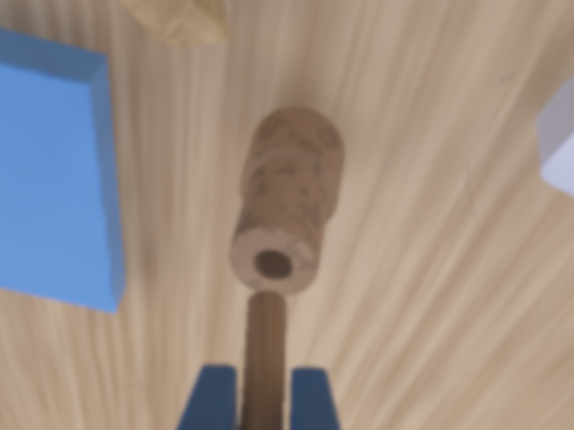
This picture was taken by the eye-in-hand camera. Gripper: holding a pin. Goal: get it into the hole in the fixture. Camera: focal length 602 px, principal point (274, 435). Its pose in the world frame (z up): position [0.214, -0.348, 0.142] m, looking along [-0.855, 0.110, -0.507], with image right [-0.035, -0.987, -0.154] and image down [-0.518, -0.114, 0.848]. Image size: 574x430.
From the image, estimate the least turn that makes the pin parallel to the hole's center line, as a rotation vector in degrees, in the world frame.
[-8, 0, 0]
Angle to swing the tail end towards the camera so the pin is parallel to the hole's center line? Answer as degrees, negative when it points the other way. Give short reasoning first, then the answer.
Tip at (267, 302)
30 mm back along its center line: (262, 418)
If it were straight, that would be at (242, 416)
The difference has a component of 2.0 px nearer to the camera
At about 2.74 px/mm, that's 2.0 / 2.74 = 0.7 mm
Its tail end leans asin(0.7 / 30) = 1° that way, so its tip points further from the camera
Answer: -1
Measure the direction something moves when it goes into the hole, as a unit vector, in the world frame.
[0.00, 0.00, -1.00]
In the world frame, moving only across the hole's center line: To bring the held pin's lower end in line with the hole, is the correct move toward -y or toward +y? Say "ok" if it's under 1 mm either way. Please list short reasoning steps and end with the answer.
Move to the right ≈ -0.5 mm, along [-0.20, -0.98, 0.00]
Move further from the camera ≈ -1.4 mm, along [-0.98, 0.20, 0.00]
y: -0.5 × -0.98 + -1.4 × 0.2 = 0.2 mm
Answer: ok
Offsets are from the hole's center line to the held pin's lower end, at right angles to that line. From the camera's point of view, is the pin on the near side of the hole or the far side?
The far side.
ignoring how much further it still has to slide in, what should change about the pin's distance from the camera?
make it closer
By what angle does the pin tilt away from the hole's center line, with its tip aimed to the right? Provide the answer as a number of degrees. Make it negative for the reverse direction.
-7
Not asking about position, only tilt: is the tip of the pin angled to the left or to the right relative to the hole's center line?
Left
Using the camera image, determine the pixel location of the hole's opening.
(272, 265)
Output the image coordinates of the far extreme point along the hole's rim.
(269, 279)
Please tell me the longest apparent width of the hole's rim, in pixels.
40 px
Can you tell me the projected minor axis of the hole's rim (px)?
30 px
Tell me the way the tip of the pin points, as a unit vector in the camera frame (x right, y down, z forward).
[0.02, -0.86, 0.52]
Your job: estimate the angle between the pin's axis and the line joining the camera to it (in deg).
47°
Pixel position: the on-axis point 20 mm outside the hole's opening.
(257, 333)
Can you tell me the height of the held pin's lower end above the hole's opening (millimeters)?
9.7 mm
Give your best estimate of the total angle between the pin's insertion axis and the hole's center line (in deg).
8°
